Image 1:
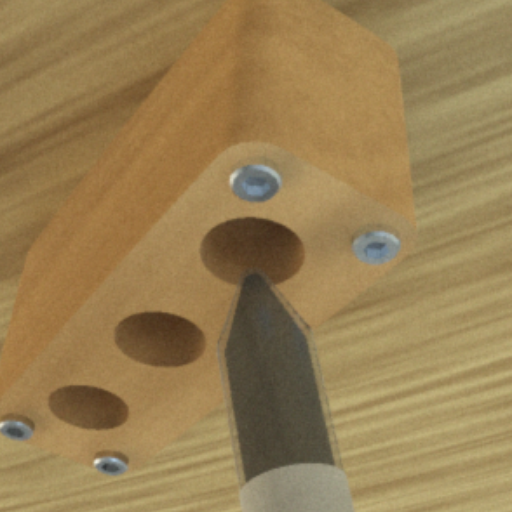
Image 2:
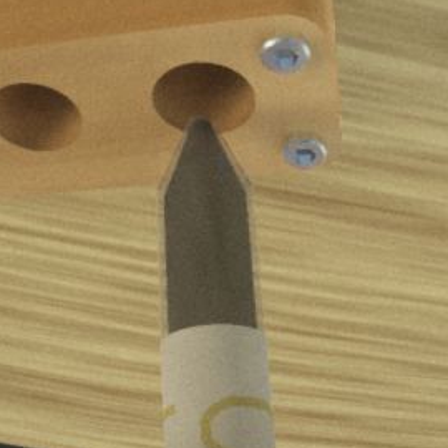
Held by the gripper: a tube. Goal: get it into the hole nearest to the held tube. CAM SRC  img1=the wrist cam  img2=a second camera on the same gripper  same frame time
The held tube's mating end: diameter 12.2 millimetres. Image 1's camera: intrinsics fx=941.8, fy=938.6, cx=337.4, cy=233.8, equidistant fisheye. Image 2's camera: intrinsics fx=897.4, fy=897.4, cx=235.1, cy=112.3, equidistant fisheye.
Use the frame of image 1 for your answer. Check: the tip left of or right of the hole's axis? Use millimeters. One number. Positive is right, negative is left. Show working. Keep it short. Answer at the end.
Tip at (252, 274), hole at (252, 253)
Gap along the axis ≈ 3.3 mm
Pushed straight in, it lands at (253, 256)
Its miss has a component of 1.1 px right
Scale that way ≈ 7.5 px/mm
Offset = 1.1 / 7.5 = 0.1 mm
So: 0.1
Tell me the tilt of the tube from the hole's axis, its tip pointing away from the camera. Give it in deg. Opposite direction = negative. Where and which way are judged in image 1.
-2
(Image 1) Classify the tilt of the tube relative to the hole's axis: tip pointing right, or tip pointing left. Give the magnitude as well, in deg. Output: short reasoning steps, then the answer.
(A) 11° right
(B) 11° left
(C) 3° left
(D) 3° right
Tip at (252, 274)
30 mm back along its center line: (291, 480)
If it were straight, that would be at (242, 477)
The difference has a component of 50.1 px right
At about 8.88 px/mm, that's 50.1 / 8.88 = 5.6 mm
Its rear end leans asin(5.6 / 30) = 11° that way, so its tip points left
So: B
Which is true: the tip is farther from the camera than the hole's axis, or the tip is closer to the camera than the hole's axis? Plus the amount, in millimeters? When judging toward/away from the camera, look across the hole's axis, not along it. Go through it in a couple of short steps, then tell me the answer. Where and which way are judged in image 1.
Image 1: tip at (252, 274), hole at (252, 253)
Image 2: tip at (200, 120), hole at (203, 100)
Let g be the gap along the axis, d the offset away from image 1's camera, and s the offset to the right in image 1
s ≈ 0.1 mm
In image 1 it looks 2.7 mm out along the axis: 0.74 g + 0.67 d = 2.7
In image 2 it looks -0.2 mm across the axis (right is positive): -0.68 d + 0.74 s = -0.2
Solving: g = 3.3 mm, d = 0.4 mm
So: 0.4 mm farther
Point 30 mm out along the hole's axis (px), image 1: (241, 449)
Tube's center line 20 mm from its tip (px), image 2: (208, 257)
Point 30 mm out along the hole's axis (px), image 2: (189, 289)
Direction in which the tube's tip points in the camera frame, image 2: [-0.07, -0.83, 0.56]
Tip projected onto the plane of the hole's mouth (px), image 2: (202, 102)
